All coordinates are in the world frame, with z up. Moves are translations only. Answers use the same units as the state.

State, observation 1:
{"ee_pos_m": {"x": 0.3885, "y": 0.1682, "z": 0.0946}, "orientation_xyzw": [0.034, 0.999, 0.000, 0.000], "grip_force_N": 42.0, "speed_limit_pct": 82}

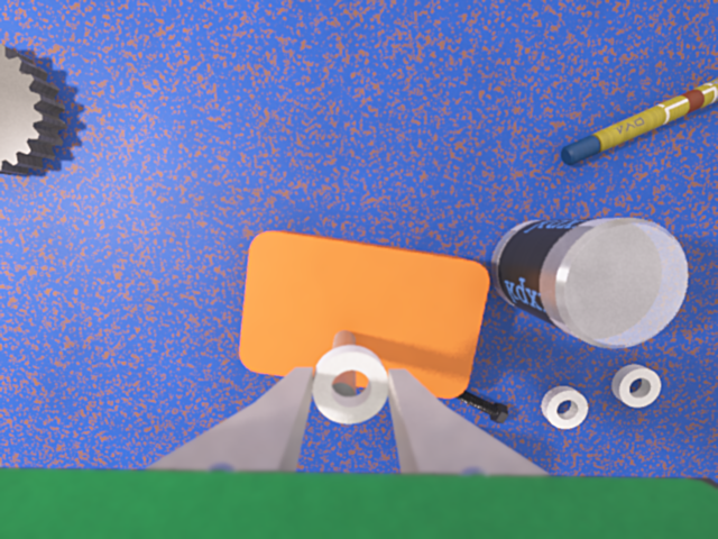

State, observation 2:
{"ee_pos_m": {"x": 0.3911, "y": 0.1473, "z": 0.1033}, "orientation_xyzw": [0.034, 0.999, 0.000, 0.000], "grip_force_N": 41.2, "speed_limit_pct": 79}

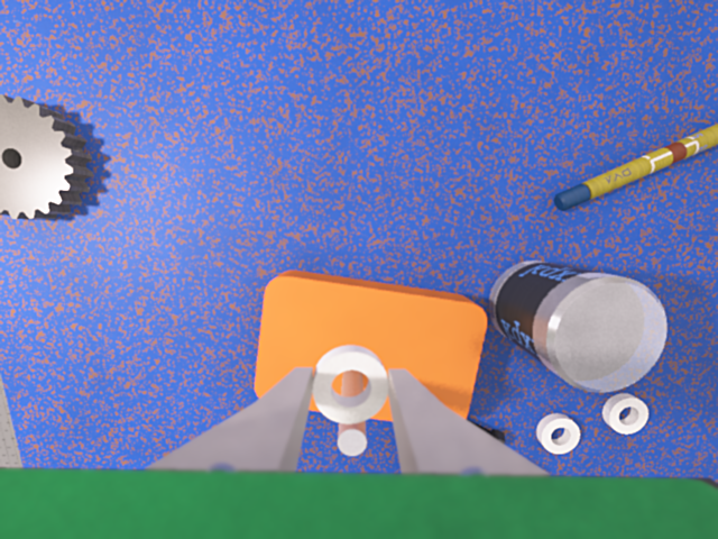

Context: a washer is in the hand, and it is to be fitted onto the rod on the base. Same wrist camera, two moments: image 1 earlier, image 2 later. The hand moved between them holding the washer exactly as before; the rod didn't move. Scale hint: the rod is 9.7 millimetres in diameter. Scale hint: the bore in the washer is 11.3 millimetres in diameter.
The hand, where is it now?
{"x": 0.3911, "y": 0.1473, "z": 0.1033}

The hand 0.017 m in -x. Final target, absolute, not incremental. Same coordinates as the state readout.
{"x": 0.3741, "y": 0.1473, "z": 0.1033}

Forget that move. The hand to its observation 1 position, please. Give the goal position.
{"x": 0.3885, "y": 0.1682, "z": 0.0946}
